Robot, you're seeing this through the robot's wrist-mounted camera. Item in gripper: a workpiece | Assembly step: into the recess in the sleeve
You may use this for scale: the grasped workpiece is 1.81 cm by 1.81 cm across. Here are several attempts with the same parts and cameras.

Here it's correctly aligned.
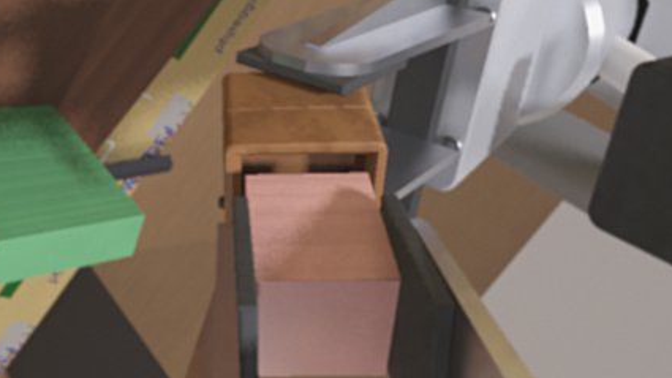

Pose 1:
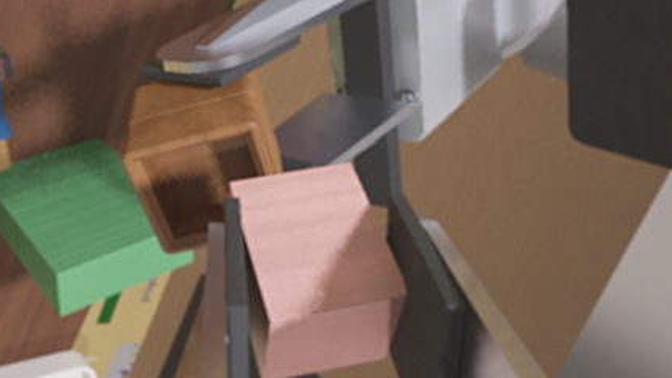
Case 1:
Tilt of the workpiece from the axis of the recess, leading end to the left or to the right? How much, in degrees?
11° left
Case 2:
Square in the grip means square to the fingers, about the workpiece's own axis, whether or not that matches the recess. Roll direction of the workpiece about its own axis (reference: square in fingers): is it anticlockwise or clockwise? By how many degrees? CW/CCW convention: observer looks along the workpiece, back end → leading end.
2° clockwise
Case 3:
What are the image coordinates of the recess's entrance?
(207, 194)
